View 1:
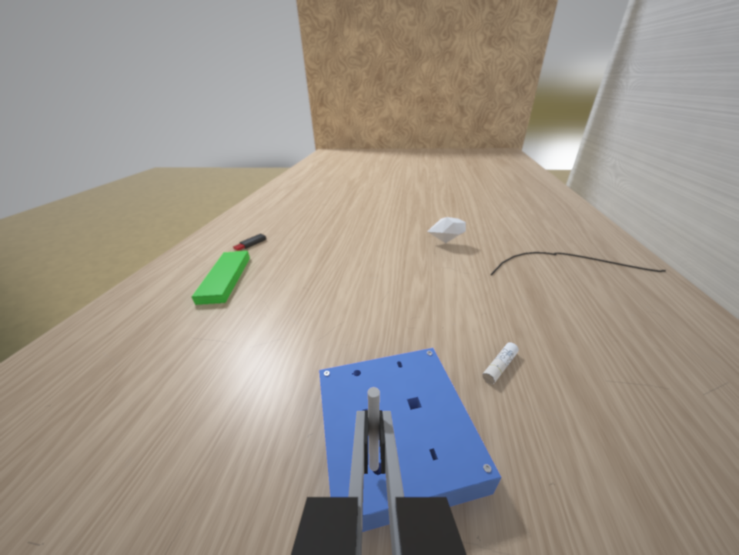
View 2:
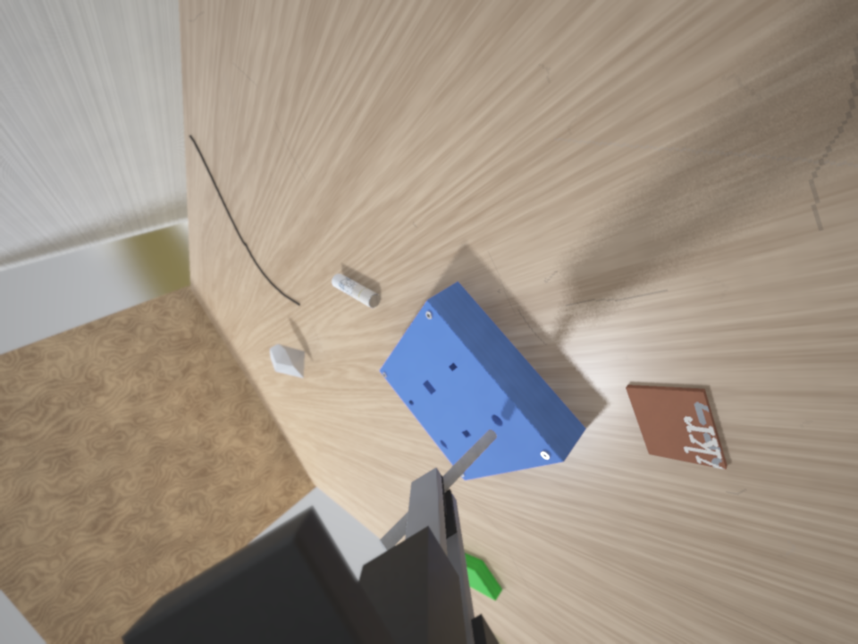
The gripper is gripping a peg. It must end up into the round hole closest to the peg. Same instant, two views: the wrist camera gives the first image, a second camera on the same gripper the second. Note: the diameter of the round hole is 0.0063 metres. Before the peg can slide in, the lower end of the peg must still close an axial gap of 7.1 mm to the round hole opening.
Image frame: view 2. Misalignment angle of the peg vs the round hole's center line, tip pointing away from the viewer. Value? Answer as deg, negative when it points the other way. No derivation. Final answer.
0
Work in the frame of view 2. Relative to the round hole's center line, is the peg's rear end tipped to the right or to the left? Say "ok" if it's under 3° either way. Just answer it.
ok
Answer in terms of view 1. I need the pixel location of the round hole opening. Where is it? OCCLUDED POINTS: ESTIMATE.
x=377, y=468
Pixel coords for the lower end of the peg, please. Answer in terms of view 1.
x=373, y=466
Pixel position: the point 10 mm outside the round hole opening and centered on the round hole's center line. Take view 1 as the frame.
x=377, y=460
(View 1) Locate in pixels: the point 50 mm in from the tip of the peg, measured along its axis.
x=373, y=413
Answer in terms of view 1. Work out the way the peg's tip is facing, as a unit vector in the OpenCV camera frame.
[0.01, 0.83, 0.56]
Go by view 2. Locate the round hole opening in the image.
x=496, y=420
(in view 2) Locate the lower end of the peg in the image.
x=492, y=433
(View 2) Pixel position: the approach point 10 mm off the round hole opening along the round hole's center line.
x=484, y=433
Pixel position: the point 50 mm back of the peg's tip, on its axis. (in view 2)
x=414, y=514
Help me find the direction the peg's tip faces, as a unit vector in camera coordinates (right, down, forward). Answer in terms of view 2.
[0.71, -0.44, 0.56]
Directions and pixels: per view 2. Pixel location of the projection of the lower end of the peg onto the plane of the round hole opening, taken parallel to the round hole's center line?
x=501, y=424
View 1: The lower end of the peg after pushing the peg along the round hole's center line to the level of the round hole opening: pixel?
x=374, y=471
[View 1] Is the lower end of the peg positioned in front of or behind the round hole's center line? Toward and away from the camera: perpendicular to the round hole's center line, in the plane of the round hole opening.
in front
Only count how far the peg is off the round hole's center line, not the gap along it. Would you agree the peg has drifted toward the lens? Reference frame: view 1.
Yes
